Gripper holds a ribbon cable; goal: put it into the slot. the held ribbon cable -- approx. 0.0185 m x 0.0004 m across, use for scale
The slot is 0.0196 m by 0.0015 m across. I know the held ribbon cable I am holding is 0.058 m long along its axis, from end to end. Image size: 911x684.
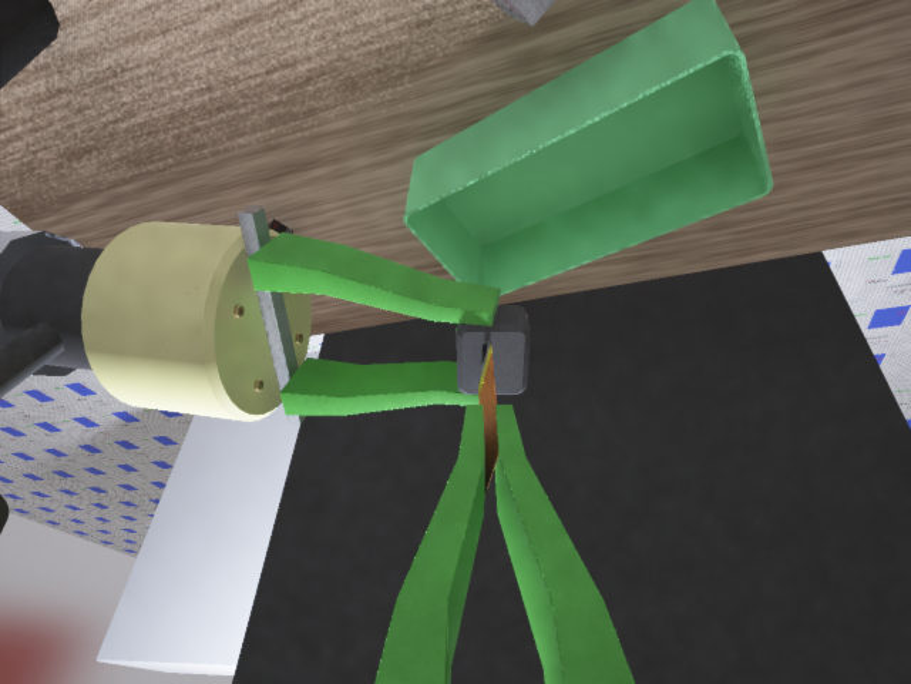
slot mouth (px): [484, 367]
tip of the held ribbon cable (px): [484, 360]
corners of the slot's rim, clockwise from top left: [483, 344], [487, 344], [486, 388], [482, 388]
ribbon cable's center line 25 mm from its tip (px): [487, 401]
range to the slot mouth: 19.5 cm
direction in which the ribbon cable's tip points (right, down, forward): [0.01, -0.50, 0.87]
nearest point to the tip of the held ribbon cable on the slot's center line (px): [484, 369]
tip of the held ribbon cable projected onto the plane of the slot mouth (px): [484, 358]

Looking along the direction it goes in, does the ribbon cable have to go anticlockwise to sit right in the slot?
Yes

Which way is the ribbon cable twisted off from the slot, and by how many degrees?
Clockwise, 13°

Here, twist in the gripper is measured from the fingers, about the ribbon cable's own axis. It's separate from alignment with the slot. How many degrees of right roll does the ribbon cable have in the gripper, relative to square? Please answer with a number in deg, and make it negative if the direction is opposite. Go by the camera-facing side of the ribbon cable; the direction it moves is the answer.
13

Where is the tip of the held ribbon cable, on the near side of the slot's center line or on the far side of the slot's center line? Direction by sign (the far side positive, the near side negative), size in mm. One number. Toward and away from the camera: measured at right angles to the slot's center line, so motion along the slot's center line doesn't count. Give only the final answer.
-4
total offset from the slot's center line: 4 mm
